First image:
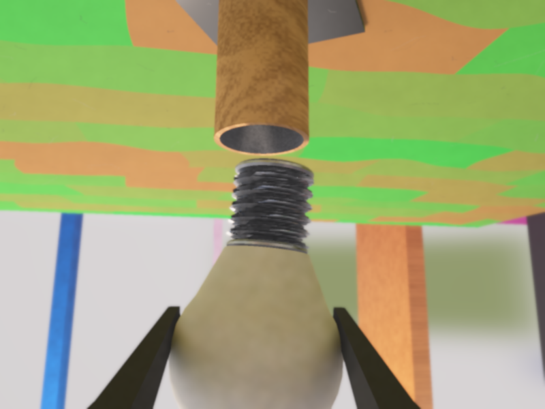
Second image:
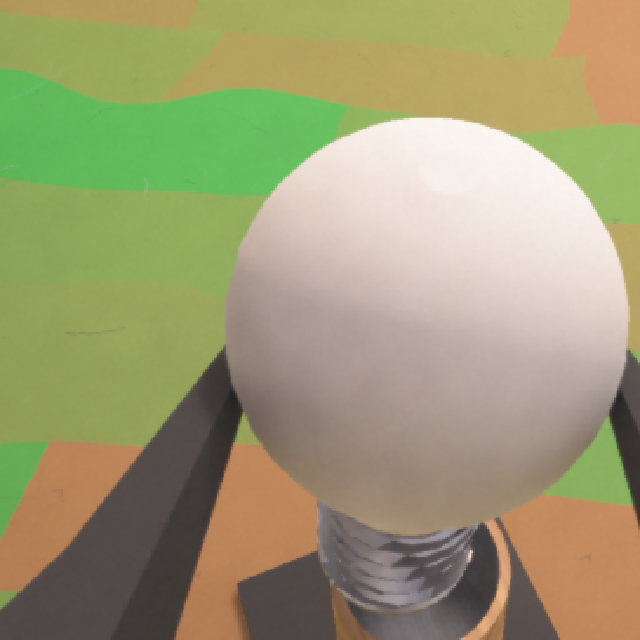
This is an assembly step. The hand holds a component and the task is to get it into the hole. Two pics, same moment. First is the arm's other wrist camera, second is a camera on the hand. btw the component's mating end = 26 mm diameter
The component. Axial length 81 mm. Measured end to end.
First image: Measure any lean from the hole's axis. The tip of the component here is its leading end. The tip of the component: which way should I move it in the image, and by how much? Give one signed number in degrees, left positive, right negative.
5°
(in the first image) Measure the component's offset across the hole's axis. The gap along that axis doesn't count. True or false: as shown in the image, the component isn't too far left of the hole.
True
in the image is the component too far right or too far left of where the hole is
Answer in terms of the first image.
too far right
